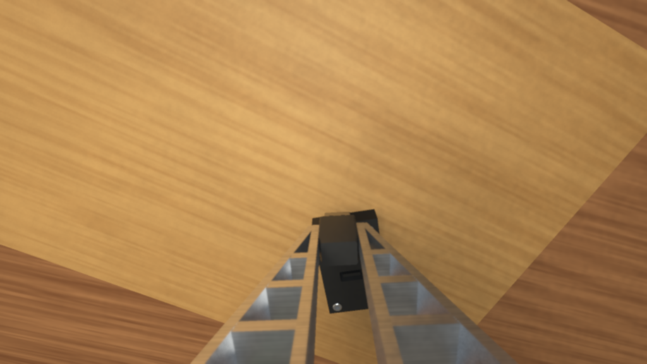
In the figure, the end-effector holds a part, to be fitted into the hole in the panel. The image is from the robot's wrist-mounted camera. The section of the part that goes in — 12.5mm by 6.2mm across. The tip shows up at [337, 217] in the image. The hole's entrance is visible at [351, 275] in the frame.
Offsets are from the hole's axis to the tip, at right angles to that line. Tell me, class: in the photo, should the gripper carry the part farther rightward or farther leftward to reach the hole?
It should carry it farther rightward.
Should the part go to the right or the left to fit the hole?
It should go to the right.
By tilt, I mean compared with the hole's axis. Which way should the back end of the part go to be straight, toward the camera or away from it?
Away from the camera, by 3°.
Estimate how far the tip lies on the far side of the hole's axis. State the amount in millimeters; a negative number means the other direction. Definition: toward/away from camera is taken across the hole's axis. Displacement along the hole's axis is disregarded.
-41.5
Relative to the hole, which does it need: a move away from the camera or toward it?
away
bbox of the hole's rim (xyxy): [339, 269, 363, 282]
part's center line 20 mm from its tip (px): [338, 237]
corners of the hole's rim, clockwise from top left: [339, 272], [362, 269], [363, 279], [341, 282]
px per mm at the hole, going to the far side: 1.4
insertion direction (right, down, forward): [0.02, -0.36, 0.93]
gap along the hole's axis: 7.3 mm
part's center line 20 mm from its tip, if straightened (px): [338, 239]
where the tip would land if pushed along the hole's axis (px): [336, 211]
